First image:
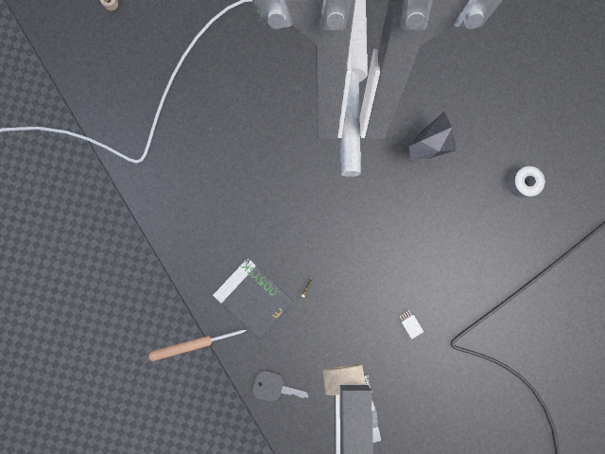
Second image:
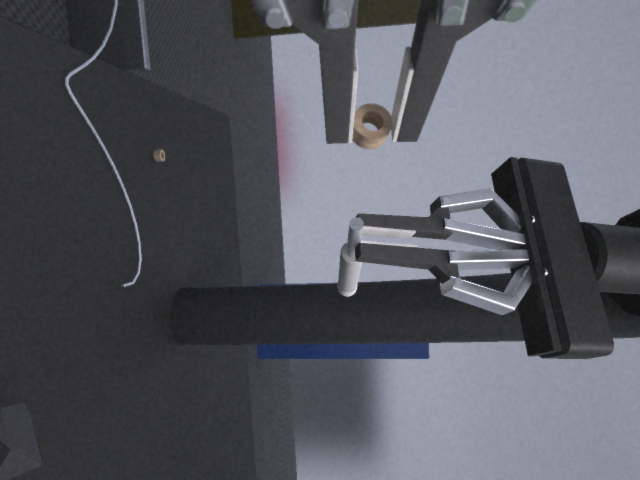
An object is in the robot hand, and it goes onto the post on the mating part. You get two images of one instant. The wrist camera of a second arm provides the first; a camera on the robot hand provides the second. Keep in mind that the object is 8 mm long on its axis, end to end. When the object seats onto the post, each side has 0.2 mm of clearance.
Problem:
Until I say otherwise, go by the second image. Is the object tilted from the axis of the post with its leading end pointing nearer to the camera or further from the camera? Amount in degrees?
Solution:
further, 7 degrees

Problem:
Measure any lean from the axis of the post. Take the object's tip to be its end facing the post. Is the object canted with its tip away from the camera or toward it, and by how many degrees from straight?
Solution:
Tip away from the camera, 7°

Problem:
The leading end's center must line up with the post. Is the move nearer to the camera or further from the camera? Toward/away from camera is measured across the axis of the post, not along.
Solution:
nearer
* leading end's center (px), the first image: [342, 366]
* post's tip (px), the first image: [350, 173]
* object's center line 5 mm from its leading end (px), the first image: [344, 381]
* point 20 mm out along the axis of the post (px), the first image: [351, 225]
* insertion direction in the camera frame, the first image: [0.00, -0.99, 0.15]
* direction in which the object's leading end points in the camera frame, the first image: [-0.14, -0.95, 0.26]
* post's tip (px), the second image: [356, 223]
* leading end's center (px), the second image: [368, 132]
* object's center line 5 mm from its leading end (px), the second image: [370, 125]
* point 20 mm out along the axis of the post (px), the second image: [359, 206]
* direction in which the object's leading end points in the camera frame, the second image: [-0.11, 0.26, 0.96]
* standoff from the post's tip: 71.0 mm
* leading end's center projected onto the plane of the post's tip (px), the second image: [356, 216]
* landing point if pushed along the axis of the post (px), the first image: [339, 173]

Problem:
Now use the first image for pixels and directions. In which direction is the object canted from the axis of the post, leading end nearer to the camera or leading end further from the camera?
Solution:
further

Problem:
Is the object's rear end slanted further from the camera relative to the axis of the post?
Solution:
no
